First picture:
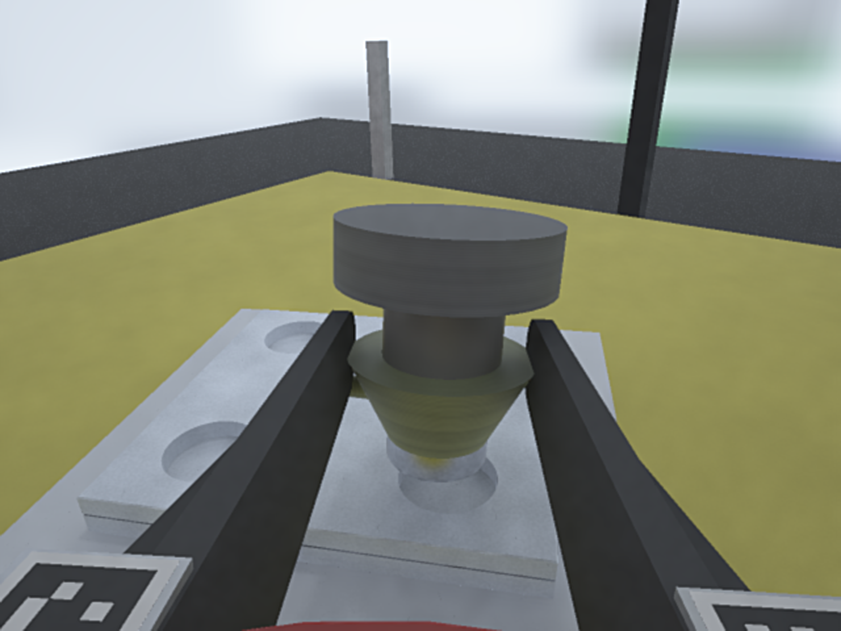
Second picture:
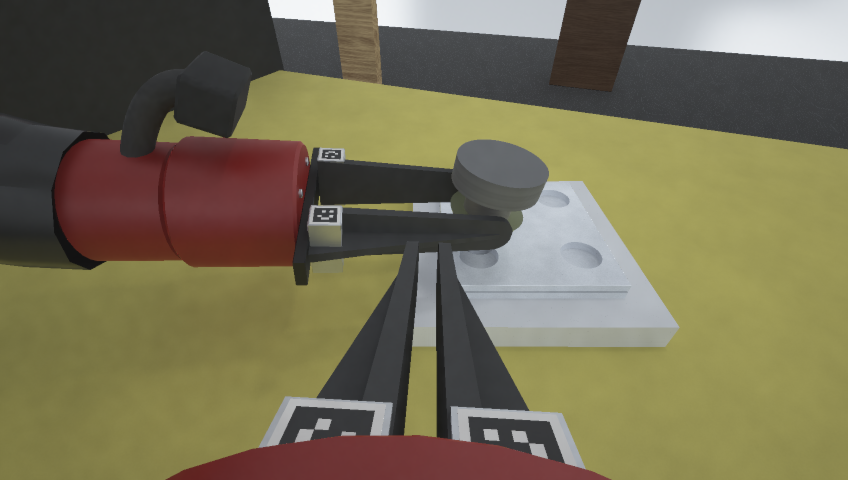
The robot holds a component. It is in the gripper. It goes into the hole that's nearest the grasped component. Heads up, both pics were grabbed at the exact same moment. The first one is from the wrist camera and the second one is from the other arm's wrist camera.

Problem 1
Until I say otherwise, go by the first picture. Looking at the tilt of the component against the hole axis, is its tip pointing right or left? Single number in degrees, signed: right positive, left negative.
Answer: -3
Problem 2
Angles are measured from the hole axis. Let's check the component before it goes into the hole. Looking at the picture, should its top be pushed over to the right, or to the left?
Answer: Left
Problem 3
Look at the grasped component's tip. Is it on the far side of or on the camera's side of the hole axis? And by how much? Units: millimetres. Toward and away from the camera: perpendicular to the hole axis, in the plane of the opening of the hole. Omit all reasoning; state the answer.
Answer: Camera's side, 2.5 mm
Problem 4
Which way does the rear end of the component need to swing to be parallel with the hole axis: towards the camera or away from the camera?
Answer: Towards
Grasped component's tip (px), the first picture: [435, 454]
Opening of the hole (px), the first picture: [447, 476]
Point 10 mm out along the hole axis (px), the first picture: [447, 448]
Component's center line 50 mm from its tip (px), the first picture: [446, 279]
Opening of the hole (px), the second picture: [478, 254]
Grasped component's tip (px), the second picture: [475, 241]
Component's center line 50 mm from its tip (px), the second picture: [495, 183]
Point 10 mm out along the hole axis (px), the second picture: [480, 244]
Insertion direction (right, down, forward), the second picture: [0.01, 0.76, 0.64]
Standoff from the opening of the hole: 10.0 mm
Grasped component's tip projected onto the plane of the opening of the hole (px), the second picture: [474, 252]
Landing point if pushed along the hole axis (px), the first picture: [436, 482]
